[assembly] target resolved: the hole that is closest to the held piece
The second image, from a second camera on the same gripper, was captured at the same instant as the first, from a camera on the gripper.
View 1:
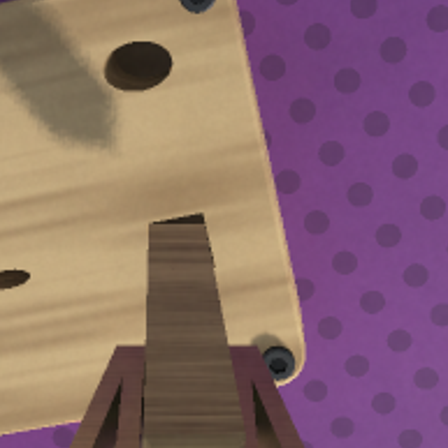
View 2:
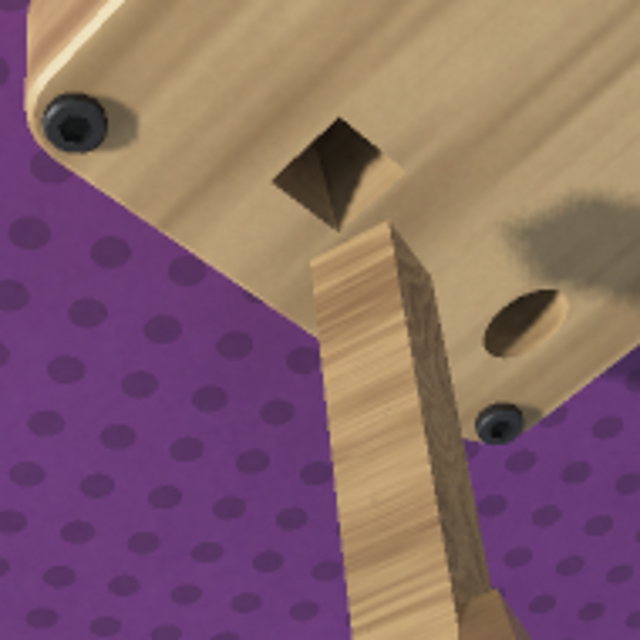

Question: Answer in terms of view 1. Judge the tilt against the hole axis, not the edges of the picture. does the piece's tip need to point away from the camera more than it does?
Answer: no

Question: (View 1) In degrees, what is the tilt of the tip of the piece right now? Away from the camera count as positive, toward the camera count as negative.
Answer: +3.2°

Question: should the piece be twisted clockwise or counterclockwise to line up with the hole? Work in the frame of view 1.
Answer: counterclockwise

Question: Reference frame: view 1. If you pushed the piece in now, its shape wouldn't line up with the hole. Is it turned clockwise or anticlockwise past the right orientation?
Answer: It's turned clockwise past it.

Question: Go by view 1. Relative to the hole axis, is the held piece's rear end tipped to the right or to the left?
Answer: right

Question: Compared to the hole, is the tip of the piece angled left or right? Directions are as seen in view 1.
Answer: Left.

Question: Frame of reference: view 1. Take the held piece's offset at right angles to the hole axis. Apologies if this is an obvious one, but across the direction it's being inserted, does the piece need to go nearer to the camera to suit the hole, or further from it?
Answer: further

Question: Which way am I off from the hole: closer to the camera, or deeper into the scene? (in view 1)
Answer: Closer to the camera.

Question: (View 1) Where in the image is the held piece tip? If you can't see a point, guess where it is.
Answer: [176, 249]

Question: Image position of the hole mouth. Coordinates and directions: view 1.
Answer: [180, 246]

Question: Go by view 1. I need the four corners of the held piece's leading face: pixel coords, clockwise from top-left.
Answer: [152, 226], [200, 226], [200, 272], [152, 272]

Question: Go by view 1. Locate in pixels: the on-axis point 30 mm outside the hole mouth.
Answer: [166, 306]

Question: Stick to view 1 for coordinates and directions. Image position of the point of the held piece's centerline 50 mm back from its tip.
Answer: [185, 365]

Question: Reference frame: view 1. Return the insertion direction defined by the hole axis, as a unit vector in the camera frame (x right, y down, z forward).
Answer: [0.06, -0.27, 0.96]

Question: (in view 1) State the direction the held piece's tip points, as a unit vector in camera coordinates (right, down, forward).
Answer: [-0.03, -0.24, 0.97]

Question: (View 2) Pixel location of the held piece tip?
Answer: [370, 264]

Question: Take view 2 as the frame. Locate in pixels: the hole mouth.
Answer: [338, 176]

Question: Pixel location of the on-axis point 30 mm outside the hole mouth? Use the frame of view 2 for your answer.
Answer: [385, 351]

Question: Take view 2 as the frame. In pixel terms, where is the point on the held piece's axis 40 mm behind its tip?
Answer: [417, 568]

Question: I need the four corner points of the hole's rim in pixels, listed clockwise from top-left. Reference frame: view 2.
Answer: [270, 181], [339, 116], [406, 171], [338, 232]

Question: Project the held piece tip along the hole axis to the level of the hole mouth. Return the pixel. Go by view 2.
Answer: [352, 198]

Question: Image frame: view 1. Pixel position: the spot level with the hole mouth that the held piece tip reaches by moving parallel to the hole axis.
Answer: [181, 228]

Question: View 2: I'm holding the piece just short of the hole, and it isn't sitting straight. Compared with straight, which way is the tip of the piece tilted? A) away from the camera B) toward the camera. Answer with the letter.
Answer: B

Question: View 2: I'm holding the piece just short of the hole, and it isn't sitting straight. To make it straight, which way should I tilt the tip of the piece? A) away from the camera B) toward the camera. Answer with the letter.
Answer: A
